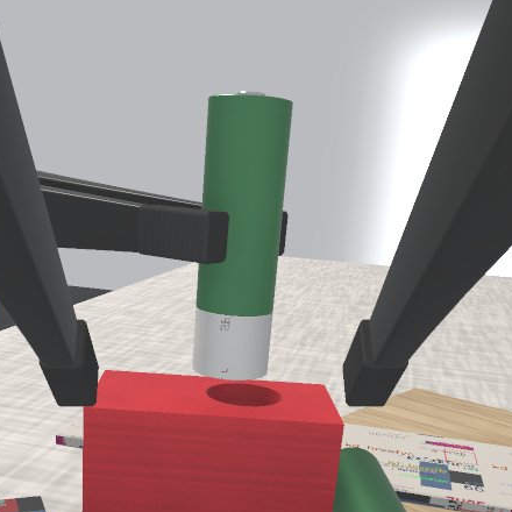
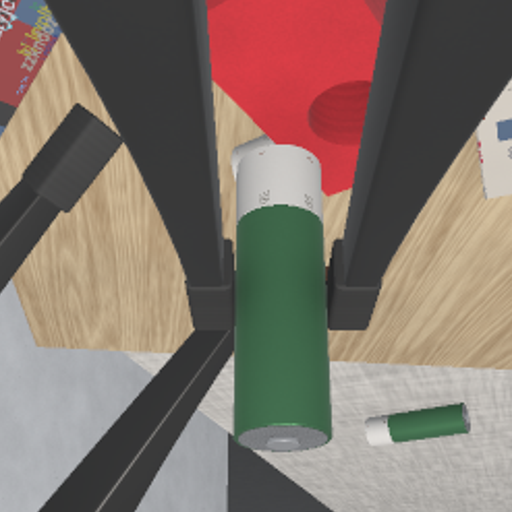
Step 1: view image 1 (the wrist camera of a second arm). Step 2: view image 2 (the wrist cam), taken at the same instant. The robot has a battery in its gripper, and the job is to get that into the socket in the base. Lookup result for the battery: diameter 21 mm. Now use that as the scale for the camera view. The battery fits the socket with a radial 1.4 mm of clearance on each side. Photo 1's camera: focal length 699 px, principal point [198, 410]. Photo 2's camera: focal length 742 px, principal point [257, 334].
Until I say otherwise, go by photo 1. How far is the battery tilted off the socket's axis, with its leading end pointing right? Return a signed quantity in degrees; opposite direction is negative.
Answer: 0

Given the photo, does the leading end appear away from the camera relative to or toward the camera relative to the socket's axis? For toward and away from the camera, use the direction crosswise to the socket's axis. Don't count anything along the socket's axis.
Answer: toward

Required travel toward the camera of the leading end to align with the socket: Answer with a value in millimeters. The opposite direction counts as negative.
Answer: -19

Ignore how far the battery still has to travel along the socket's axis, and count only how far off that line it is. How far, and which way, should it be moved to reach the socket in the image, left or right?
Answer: 5 mm right

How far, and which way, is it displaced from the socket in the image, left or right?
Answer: 5 mm left
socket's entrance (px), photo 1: [243, 394]
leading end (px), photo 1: [229, 370]
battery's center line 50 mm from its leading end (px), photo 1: [244, 183]
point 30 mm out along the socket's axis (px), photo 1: [252, 298]
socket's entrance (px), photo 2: [355, 115]
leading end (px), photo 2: [278, 169]
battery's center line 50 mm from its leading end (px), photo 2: [281, 353]
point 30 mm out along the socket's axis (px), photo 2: [362, 216]
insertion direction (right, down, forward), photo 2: [0.00, -0.91, 0.41]
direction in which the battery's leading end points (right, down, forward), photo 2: [0.00, -0.91, 0.41]
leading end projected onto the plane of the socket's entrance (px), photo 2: [278, 130]
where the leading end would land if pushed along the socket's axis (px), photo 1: [226, 412]
